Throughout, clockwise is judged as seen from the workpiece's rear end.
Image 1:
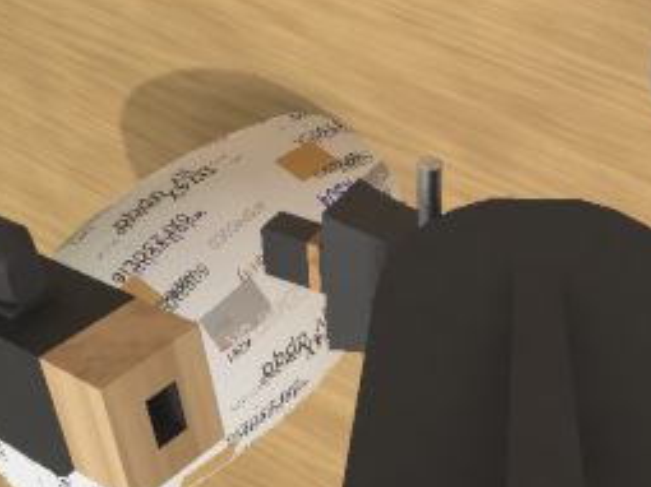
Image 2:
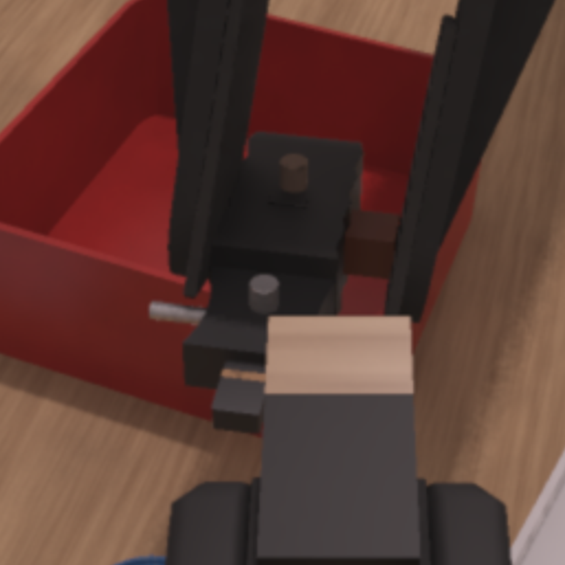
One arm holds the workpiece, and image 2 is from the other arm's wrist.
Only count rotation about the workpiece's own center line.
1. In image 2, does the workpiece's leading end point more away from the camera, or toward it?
Toward
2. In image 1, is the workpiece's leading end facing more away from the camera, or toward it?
Away
